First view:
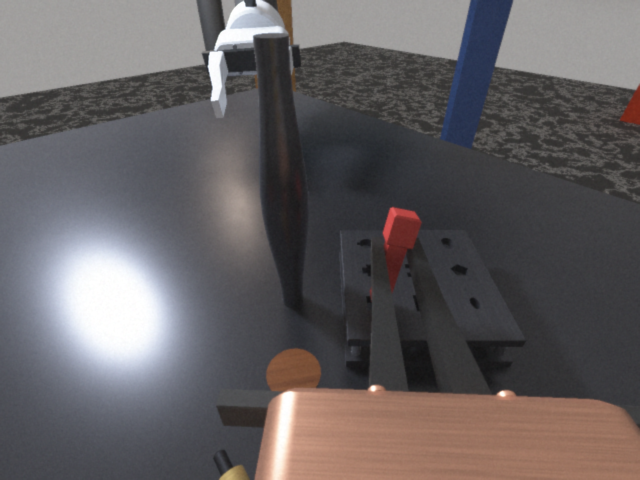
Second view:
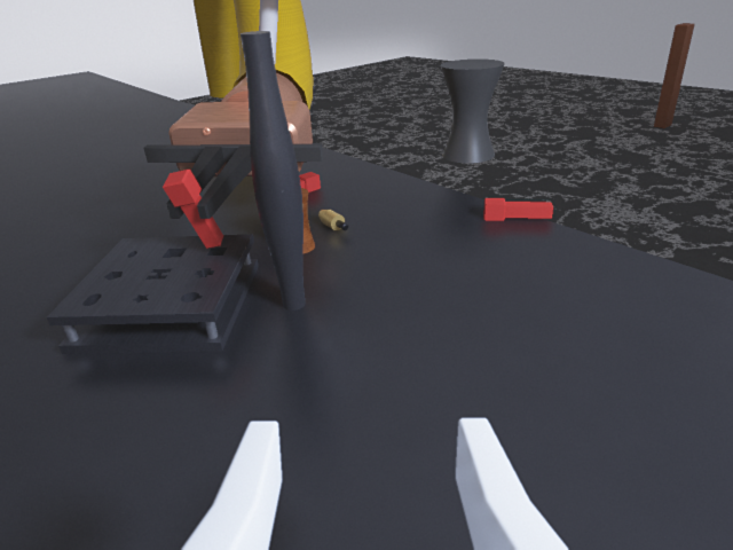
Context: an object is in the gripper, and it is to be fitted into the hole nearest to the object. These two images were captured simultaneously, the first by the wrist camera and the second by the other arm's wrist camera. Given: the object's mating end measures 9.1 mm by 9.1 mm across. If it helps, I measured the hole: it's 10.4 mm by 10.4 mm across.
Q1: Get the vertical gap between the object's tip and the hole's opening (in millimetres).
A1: 5.3 mm
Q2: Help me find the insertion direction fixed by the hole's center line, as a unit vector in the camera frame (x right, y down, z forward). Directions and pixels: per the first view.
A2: [0.01, 0.78, 0.62]
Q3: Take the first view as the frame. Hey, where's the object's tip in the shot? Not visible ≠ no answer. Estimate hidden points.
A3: (378, 298)
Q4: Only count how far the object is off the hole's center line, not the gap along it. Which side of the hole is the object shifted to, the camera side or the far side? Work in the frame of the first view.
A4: The camera side, 1.6 mm.
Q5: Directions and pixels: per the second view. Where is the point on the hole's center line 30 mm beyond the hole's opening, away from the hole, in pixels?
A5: (207, 206)
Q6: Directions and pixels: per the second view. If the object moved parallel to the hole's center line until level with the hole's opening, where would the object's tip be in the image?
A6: (217, 250)
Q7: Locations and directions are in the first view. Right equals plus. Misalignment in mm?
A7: 0.8 mm
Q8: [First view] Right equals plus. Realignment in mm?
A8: -0.8 mm
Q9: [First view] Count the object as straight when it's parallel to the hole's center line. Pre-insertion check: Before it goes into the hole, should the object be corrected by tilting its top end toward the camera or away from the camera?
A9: Its top end should be tilted 16° toward the camera.
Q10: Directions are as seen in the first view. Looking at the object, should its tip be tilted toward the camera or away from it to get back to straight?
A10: away
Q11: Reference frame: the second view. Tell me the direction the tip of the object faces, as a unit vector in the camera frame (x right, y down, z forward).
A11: [0.26, 0.70, 0.66]
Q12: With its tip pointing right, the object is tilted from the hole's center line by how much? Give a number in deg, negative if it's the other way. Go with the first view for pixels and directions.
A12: -8
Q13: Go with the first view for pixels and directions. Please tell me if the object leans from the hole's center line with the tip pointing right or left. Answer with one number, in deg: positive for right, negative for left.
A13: -8
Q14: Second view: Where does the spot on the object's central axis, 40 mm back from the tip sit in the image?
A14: (183, 190)
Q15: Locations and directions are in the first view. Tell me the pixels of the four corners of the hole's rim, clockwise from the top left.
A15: (365, 295), (384, 295), (387, 310), (367, 310)
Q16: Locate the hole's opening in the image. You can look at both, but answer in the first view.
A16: (376, 303)
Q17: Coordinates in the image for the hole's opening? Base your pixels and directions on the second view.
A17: (217, 251)
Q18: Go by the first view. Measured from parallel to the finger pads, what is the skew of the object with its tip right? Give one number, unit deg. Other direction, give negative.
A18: -12
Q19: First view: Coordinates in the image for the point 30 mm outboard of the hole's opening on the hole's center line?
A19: (382, 262)
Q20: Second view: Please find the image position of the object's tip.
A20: (215, 242)
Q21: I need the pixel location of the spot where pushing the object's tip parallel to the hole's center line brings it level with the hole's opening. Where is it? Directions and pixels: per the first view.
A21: (377, 305)
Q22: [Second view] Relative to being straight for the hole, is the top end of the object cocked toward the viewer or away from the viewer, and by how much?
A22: Toward the viewer, 9°
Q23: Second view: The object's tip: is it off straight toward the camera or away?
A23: Away, by 9°.
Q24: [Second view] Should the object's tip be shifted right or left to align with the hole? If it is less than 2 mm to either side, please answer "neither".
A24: neither
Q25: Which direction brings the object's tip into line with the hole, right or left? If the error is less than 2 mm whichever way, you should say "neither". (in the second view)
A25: neither
